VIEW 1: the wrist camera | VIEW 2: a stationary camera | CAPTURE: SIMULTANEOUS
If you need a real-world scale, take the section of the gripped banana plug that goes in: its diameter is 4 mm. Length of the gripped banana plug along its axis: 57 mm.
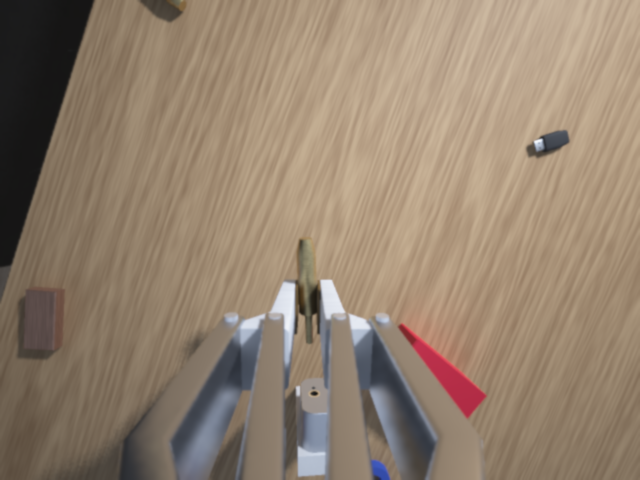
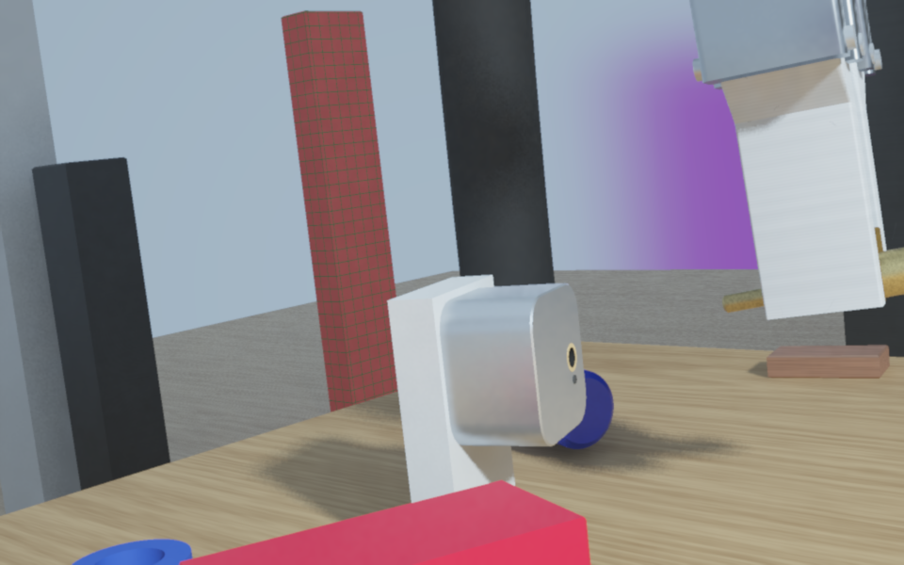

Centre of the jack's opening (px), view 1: (314, 393)
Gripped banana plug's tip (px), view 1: (309, 342)
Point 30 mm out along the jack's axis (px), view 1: (314, 343)
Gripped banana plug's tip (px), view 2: (723, 304)
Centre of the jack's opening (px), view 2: (571, 357)
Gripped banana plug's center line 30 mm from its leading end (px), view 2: (865, 277)
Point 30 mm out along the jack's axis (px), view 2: (700, 354)
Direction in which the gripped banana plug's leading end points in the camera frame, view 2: [-0.90, 0.19, 0.39]
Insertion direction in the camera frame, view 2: [-0.90, 0.05, 0.42]
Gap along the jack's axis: 35 mm
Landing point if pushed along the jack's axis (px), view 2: (572, 310)
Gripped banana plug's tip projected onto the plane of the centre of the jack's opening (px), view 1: (309, 405)
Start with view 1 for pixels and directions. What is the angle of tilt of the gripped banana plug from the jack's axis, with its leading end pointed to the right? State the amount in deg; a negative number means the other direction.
3
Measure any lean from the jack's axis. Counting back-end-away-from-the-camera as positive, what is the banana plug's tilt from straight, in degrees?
-8 degrees
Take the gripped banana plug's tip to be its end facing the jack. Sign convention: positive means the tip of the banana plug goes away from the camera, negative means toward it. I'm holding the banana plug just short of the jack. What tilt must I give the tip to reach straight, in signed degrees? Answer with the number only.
-8
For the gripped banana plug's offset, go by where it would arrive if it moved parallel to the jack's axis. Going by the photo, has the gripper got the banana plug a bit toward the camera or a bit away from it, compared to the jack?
A bit toward the camera, 11 mm.
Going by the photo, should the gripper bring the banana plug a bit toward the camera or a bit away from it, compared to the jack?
A bit away from the camera, 11 mm.
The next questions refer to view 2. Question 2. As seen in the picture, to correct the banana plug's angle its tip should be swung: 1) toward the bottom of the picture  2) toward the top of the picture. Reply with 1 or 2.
2
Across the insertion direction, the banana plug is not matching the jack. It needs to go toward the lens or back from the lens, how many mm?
Toward the lens, 2 mm.
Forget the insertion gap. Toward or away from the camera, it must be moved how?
Toward the camera
